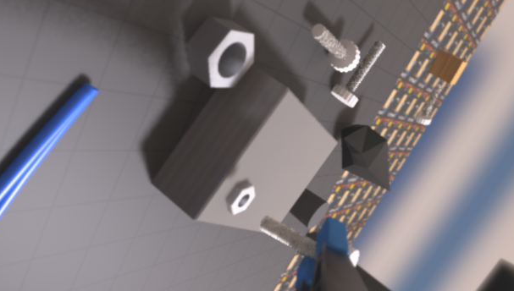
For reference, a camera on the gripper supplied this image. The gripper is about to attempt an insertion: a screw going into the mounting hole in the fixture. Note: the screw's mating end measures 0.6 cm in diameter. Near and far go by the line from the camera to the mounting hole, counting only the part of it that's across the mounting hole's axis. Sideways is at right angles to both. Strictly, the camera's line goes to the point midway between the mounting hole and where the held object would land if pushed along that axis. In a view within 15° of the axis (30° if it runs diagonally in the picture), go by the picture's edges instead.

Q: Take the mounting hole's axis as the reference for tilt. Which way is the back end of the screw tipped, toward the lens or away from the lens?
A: Toward the lens
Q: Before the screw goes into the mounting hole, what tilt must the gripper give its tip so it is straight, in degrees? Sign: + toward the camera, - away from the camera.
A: +4.8°
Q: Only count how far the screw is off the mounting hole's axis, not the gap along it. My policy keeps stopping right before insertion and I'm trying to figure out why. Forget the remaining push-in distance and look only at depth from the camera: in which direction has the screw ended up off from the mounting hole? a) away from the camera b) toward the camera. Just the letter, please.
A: b
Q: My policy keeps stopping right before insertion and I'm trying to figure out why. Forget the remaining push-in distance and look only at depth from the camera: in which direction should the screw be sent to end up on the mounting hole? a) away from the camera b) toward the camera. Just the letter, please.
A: a
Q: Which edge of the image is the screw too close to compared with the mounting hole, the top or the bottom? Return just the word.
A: bottom
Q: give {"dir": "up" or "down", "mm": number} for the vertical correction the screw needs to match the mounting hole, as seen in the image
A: {"dir": "up", "mm": 2}
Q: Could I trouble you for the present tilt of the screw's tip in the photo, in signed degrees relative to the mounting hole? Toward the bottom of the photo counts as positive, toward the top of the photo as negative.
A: +8.7°
